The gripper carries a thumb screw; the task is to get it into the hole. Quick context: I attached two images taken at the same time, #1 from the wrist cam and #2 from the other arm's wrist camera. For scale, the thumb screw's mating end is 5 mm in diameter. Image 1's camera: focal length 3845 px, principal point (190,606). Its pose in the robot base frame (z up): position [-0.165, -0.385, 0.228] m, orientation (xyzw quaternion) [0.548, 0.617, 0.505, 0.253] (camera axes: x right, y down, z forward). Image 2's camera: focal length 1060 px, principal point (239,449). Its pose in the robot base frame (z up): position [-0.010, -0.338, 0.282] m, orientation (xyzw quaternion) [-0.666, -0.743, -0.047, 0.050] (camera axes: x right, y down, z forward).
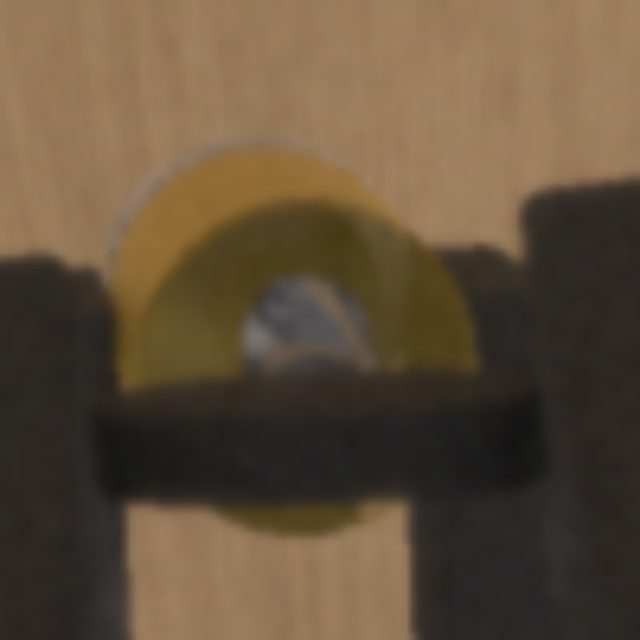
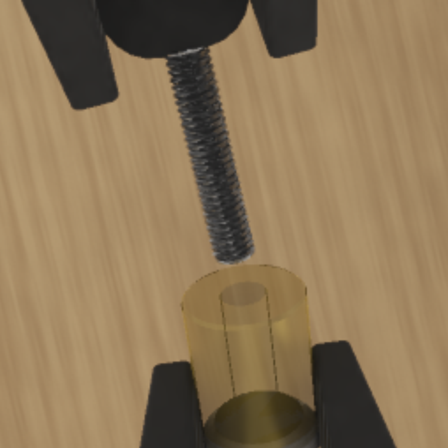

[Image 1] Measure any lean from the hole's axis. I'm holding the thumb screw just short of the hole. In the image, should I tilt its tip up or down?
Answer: Up
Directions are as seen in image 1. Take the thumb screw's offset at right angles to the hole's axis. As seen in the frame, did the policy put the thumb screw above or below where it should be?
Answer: Above
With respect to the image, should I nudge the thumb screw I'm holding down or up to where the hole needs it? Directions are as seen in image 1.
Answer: down
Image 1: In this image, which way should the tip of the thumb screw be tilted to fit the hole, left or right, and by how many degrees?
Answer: Left, 6 degrees
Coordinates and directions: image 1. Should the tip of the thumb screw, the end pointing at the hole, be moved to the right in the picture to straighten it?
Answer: No
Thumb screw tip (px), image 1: (306,334)
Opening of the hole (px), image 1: (306,371)
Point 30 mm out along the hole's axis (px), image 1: (407,529)
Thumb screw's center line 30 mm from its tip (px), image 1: (319,440)
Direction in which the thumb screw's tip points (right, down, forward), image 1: [0.01, -0.19, 0.98]
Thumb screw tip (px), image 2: (235,255)
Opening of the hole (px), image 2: (243,293)
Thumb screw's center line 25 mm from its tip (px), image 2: (182,33)
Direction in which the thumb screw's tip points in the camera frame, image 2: [0.21, 0.80, 0.56]
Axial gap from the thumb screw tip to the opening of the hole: 3.8 mm
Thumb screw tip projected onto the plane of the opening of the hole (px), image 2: (238,284)
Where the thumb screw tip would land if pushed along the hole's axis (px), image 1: (295,319)
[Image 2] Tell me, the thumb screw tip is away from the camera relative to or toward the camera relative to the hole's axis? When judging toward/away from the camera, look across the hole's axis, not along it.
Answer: Away
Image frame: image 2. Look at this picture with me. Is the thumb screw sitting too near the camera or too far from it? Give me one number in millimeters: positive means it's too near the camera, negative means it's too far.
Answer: -2.3 mm
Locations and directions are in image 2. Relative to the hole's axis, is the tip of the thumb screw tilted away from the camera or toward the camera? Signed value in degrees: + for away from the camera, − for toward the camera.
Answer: -3
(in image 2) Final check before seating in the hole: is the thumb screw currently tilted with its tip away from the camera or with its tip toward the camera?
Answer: It is tilted with its tip 3° toward the camera.
